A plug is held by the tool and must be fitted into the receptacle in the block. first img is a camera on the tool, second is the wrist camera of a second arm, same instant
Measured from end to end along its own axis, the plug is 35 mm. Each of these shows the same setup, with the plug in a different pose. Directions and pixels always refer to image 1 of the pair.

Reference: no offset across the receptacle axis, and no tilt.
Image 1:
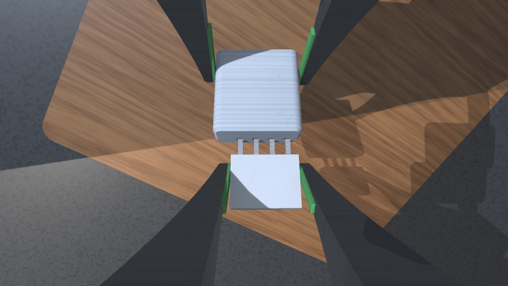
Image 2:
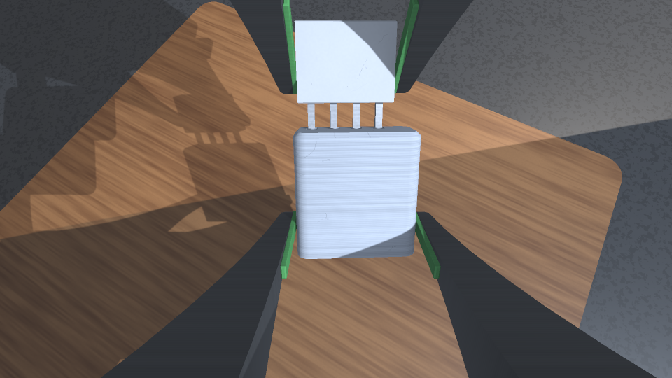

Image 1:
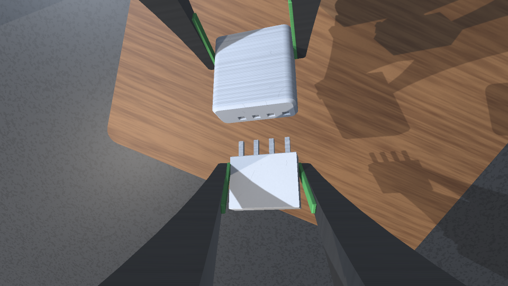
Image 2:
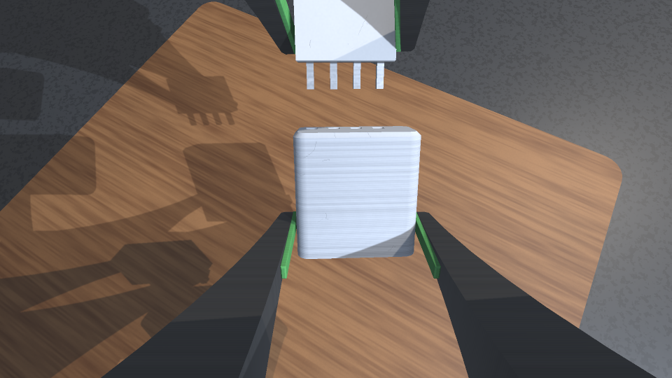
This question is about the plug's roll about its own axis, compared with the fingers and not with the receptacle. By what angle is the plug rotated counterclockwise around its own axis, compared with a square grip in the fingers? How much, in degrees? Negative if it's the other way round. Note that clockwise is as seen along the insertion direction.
+15.5
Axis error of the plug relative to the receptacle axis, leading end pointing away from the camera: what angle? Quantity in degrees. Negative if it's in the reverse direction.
+0.3
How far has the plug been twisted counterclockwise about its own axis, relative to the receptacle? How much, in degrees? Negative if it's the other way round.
0.0
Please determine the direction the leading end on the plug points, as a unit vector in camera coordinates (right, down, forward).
[0.00, -0.95, 0.32]
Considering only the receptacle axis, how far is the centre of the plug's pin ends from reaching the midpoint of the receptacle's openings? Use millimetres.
14 mm

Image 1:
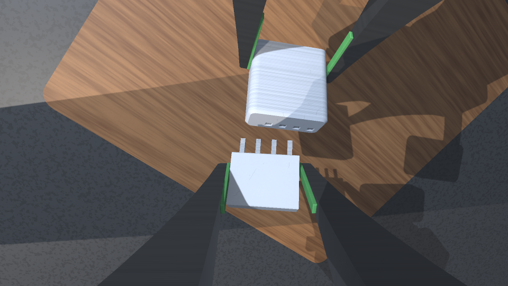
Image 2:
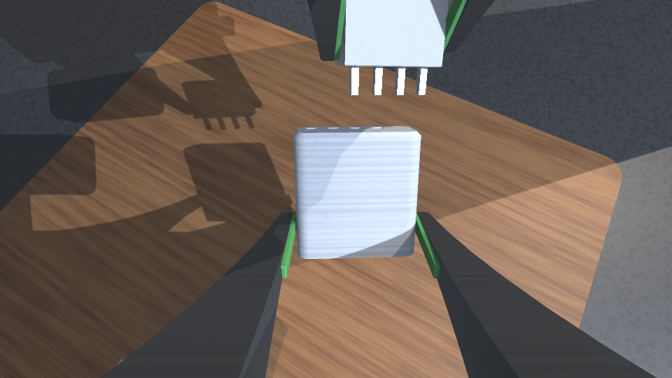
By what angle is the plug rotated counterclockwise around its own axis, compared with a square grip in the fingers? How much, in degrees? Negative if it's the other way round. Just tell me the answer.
+4.0
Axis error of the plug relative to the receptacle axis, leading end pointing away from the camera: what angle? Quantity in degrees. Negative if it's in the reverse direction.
+2.6
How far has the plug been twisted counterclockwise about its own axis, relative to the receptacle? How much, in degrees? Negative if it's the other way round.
+12.5
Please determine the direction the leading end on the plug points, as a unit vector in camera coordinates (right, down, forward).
[0.08, -0.93, 0.37]
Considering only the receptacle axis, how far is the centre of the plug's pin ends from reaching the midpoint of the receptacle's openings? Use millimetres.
12 mm

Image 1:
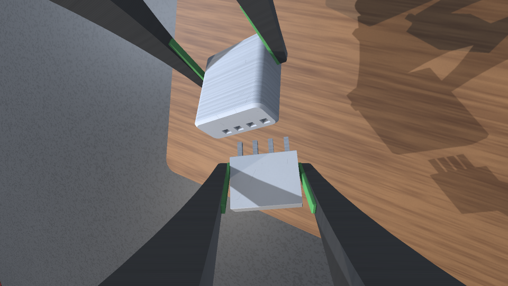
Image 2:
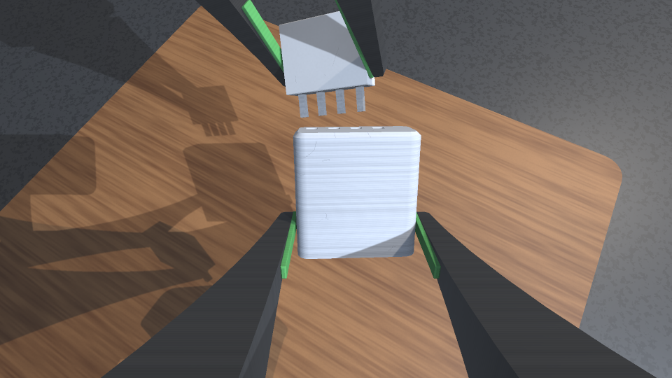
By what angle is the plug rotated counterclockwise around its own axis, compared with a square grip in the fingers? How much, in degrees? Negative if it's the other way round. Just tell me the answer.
+10.3
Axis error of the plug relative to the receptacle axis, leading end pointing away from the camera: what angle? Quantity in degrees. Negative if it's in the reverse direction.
-2.1
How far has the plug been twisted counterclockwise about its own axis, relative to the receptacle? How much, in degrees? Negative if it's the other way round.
-25.5
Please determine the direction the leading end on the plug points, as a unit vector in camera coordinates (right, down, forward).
[-0.05, -0.92, 0.39]
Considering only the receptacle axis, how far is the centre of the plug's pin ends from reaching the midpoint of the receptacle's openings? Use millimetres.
4 mm

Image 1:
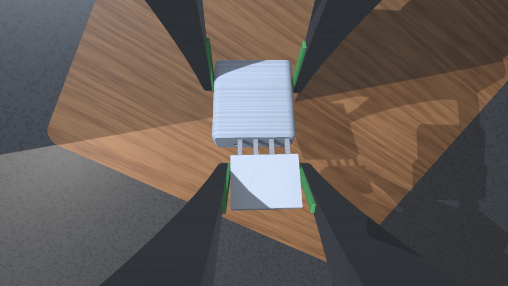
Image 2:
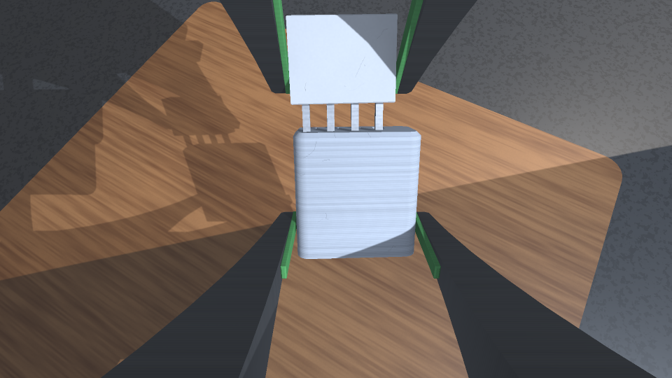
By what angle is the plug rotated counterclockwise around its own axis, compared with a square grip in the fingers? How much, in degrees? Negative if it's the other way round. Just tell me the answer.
0.0
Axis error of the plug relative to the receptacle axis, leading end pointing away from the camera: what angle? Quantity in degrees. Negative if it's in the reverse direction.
-0.4
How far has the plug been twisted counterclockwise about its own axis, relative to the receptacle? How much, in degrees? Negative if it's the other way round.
0.0
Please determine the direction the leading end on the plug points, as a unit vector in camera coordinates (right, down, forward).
[-0.03, -0.95, 0.31]
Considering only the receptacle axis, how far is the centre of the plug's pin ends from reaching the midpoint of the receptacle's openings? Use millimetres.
0 mm

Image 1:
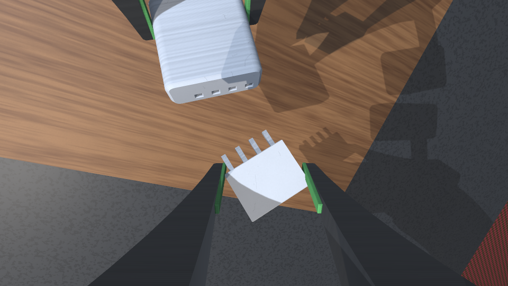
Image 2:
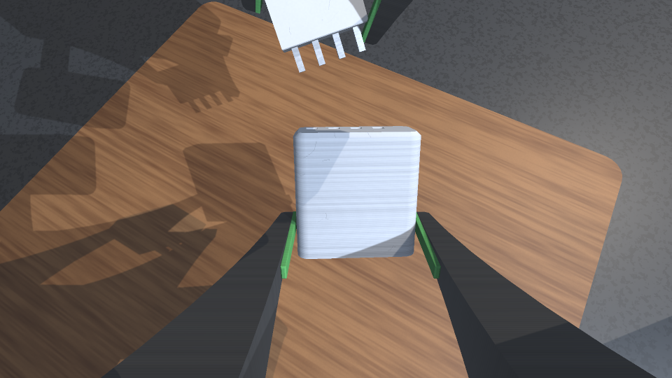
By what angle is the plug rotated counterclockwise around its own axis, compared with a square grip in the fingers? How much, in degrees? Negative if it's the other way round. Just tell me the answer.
-1.1
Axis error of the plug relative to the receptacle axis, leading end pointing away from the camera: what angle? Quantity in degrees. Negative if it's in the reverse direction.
-1.4
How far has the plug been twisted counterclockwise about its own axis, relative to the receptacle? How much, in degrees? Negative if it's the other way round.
+2.0
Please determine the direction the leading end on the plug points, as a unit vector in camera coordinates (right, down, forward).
[-0.53, -0.83, 0.17]
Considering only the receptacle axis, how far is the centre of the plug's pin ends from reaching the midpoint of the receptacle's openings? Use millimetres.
23 mm
